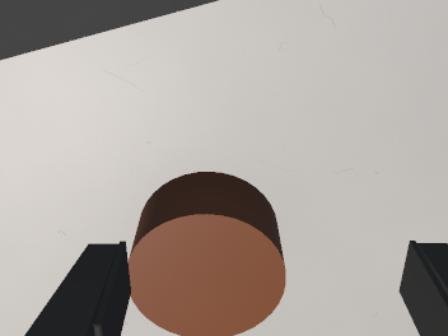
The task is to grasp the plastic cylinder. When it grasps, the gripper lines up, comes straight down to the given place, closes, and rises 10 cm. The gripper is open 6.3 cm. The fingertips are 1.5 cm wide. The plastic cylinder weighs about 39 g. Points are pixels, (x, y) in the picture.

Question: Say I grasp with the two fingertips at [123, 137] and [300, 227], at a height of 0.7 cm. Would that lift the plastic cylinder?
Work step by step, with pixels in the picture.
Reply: Way in: clear.
The fingers overlap it by 1.7 cm from their tips.
They meet a corner or a slope.
That's too steep for friction to hold.
Answer: No.
